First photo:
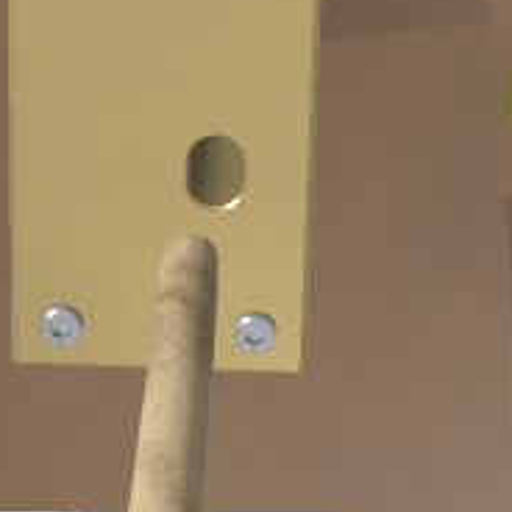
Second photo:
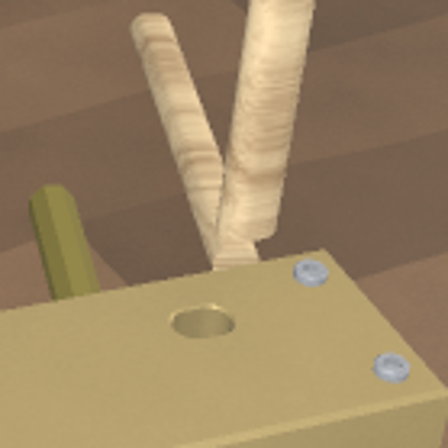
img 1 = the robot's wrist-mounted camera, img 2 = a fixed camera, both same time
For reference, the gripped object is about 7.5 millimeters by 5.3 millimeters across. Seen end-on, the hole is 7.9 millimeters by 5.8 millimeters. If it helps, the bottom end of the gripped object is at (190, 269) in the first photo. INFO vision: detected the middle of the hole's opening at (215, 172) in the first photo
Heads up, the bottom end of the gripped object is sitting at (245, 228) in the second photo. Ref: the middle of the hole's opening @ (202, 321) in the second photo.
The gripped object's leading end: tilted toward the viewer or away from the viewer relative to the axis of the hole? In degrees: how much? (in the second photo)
0°
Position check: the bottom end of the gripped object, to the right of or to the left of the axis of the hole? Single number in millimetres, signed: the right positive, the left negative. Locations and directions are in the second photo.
3
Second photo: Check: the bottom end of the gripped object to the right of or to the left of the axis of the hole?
Right
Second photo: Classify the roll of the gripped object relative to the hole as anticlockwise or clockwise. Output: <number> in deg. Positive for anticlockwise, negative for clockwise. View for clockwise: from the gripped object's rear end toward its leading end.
2
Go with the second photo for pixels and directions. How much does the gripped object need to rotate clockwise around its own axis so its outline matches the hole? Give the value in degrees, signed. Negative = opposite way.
2
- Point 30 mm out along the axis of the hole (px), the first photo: (203, 328)
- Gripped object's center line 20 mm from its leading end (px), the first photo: (178, 389)
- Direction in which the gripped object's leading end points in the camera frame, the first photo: [0.03, -0.26, 0.96]
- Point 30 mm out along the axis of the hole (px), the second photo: (233, 119)
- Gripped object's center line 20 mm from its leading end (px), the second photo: (268, 86)
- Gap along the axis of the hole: 15 mm
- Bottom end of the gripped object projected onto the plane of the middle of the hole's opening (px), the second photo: (229, 326)
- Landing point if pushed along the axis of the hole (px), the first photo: (197, 197)
